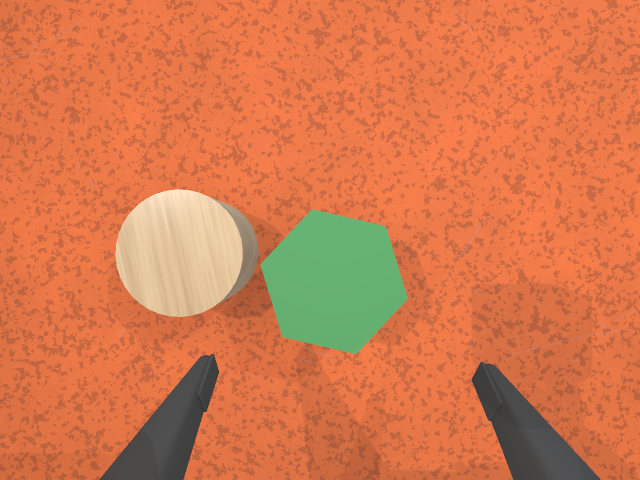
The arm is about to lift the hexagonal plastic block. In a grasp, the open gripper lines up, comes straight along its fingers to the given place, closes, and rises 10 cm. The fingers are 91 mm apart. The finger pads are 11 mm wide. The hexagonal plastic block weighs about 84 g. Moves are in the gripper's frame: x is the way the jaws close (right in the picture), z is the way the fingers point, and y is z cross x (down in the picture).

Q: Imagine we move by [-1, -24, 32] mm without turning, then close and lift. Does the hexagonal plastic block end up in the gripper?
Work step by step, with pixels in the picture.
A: Open fingertips: [228, 253] and [459, 259]
Their height above the table: 40 mm
Way in: clear.
The fingers overlap it by 7 mm from their tips.
Width at the pads: 53 mm
Once gripped, the pads press on it about 10° from head-on.
Weight: about 84 g
Center of mass: [332, 275]
The pads can hold that.
Answer: Yes.

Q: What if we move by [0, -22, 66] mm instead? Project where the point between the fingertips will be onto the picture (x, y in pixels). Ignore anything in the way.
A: [342, 218]

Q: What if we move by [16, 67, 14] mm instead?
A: [366, 418]
